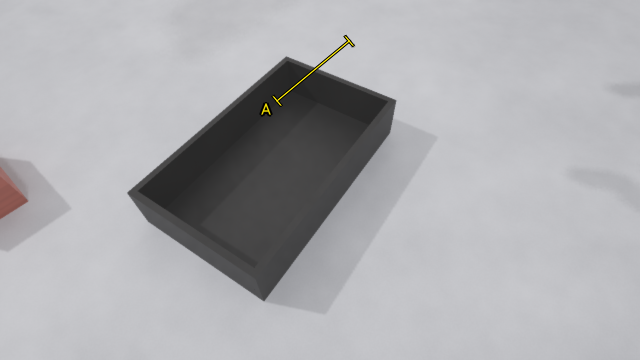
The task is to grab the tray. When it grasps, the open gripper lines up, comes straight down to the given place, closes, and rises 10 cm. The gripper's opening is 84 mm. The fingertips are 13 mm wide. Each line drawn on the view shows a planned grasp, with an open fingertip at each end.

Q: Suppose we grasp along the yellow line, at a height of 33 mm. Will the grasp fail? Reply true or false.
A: true
